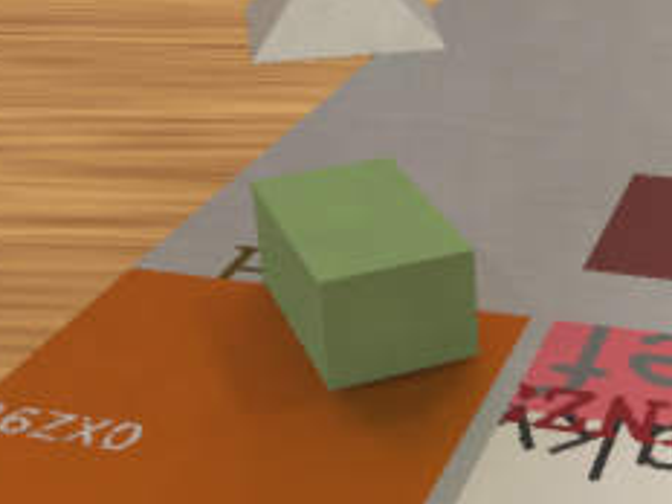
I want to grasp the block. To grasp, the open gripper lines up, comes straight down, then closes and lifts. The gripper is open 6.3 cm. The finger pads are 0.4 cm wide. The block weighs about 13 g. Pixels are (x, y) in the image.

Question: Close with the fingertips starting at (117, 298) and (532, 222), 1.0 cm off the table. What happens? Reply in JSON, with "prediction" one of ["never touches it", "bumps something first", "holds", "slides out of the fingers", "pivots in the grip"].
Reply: {"prediction": "holds"}
